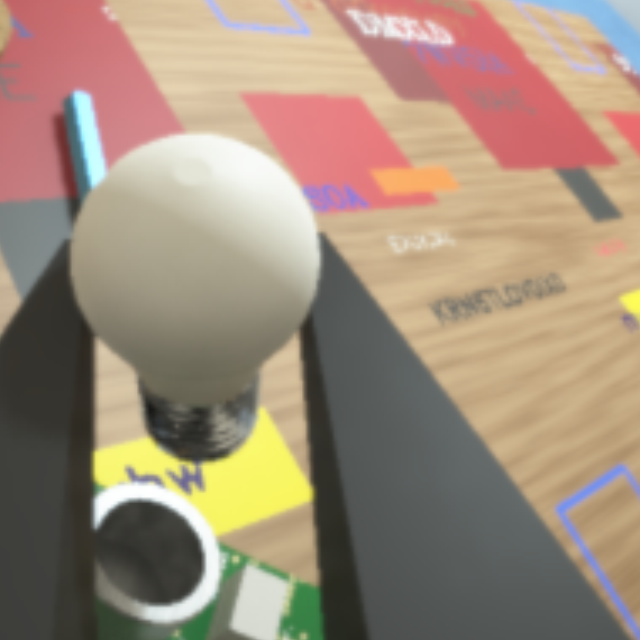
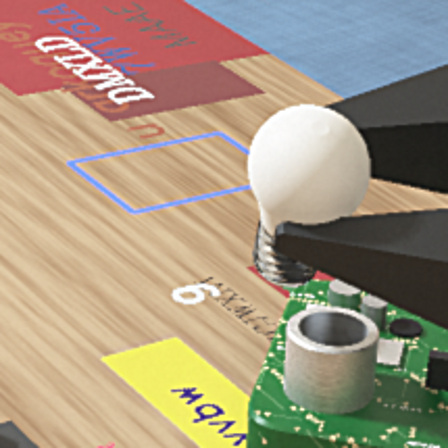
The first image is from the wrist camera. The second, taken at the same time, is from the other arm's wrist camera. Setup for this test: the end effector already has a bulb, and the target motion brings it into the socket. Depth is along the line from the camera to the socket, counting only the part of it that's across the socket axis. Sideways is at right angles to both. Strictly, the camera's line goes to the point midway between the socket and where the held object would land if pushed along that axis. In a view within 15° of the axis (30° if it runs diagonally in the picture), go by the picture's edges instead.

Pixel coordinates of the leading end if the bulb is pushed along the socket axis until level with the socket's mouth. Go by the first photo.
(149, 474)

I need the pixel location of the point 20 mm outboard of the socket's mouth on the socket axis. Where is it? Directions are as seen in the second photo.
(340, 242)

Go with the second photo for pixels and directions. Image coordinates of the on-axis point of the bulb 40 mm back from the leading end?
(320, 128)

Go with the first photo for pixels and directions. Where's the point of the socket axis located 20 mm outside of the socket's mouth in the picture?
(221, 480)

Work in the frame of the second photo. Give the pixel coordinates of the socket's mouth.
(333, 328)

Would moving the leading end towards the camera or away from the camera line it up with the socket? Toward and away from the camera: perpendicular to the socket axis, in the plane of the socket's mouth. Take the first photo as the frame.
Towards

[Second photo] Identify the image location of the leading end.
(285, 261)

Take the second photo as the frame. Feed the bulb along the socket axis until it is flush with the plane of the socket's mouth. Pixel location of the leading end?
(281, 329)

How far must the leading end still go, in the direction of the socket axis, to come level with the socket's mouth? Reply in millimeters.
15.6 mm

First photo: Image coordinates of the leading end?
(199, 414)

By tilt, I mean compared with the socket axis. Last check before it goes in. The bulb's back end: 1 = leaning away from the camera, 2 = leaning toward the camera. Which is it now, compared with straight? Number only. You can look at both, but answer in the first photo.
2

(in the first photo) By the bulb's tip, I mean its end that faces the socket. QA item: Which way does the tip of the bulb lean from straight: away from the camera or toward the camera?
The tip leans 19° away from the camera.

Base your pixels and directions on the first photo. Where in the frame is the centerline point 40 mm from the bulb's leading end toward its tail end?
(192, 172)

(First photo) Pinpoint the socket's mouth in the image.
(151, 550)

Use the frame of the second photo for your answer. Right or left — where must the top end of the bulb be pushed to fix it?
It must be pushed to the left.

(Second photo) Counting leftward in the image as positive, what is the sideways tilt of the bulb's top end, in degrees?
-8°
